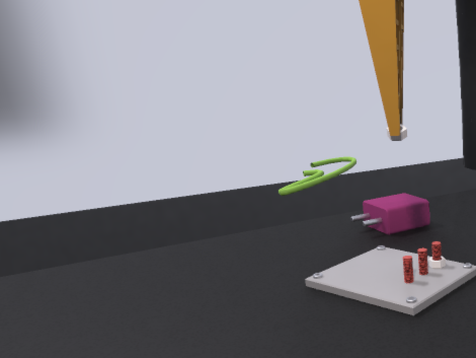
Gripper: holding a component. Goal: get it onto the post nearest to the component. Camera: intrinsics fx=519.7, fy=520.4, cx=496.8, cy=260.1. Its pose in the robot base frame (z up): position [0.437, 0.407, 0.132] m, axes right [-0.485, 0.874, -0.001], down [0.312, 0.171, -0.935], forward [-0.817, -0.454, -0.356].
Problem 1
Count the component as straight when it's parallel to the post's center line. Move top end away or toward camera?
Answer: away
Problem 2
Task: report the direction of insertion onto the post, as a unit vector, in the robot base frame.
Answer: [0.00, 0.00, -1.00]
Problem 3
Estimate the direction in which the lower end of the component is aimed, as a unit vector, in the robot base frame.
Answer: [-0.29, -0.21, -0.93]
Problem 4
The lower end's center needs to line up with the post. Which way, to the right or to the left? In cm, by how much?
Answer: 0.1 cm right
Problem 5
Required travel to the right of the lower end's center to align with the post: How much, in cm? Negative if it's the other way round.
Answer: 0.1
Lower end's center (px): [397, 136]
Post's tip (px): [407, 256]
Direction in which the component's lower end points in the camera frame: [-0.04, 0.74, 0.67]
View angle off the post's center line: 69.9°
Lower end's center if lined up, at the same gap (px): [399, 136]
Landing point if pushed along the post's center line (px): [405, 257]
